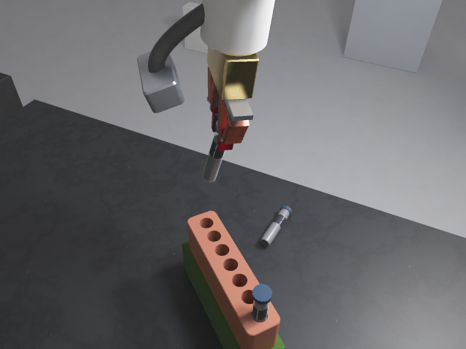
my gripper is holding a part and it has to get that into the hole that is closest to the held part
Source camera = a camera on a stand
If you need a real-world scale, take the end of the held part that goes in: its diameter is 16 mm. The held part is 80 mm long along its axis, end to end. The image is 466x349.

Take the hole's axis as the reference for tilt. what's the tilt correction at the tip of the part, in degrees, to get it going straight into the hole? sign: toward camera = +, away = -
+4°

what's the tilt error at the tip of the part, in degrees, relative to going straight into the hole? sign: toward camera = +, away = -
-4°

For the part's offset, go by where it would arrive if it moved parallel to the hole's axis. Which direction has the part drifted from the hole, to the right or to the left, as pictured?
It has drifted to the right.

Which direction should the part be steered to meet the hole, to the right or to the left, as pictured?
It should be steered to the left.

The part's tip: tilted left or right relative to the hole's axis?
left

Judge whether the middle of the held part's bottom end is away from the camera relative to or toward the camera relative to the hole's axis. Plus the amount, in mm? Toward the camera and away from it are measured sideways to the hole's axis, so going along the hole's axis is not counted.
toward, 2.2 mm

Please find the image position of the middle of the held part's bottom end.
[208, 177]

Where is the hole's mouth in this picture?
[206, 223]

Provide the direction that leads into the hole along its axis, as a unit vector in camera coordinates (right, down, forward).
[-0.02, 0.73, 0.69]

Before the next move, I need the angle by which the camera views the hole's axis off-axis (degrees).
40 degrees

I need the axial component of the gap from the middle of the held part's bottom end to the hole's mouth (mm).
82.5 mm

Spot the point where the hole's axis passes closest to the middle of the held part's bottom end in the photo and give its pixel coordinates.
[204, 176]

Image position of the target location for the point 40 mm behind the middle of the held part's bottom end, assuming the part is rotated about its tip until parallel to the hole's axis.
[207, 151]

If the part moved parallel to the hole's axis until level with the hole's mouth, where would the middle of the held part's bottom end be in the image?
[210, 224]
